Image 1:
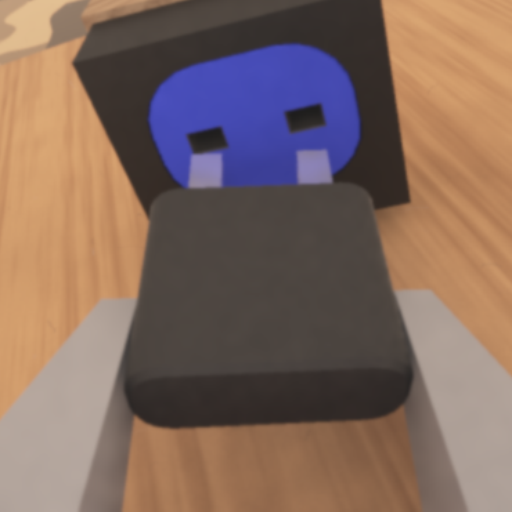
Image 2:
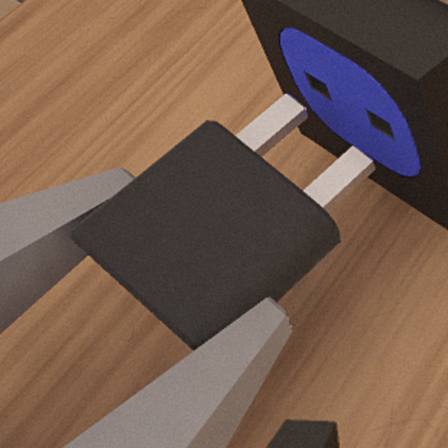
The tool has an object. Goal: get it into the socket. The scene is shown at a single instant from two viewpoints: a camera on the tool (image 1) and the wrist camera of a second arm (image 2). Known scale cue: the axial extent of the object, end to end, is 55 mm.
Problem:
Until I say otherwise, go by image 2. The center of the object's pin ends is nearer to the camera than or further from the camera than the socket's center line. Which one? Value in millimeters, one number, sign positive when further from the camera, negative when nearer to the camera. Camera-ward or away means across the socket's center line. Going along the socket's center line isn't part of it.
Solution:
+2
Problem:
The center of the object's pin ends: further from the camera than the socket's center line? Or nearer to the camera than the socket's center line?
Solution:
Further
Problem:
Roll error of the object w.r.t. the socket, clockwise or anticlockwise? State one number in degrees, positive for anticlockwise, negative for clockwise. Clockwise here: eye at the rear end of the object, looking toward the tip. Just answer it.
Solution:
-13.3
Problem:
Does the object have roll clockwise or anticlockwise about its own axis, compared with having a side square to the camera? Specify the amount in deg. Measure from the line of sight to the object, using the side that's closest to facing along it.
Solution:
Anticlockwise, 29.8 degrees
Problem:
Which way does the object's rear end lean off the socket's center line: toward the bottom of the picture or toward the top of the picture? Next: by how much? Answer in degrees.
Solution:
Down, 3.2 degrees
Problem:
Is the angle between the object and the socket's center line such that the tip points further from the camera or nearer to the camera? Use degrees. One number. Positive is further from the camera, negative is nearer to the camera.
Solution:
-3.8
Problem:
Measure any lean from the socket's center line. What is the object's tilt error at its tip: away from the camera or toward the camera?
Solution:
The tip is off by 3.8° toward the camera.
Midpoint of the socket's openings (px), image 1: [255, 130]
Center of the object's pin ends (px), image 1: [259, 158]
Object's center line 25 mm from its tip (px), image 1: [263, 245]
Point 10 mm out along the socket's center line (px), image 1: [256, 155]
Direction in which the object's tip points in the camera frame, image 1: [-0.04, -0.66, 0.75]
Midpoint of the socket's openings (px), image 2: [348, 105]
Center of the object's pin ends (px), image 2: [331, 129]
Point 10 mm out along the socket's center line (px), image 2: [316, 130]
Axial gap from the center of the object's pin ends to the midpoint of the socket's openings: 6 mm
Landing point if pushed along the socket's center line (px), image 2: [351, 114]
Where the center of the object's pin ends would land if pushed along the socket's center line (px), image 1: [259, 141]
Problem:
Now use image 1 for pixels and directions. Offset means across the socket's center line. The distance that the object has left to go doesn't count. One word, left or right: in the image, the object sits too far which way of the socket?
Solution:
right
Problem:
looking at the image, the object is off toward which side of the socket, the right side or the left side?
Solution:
the right side
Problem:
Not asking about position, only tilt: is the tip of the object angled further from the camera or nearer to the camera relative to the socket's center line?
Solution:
Nearer
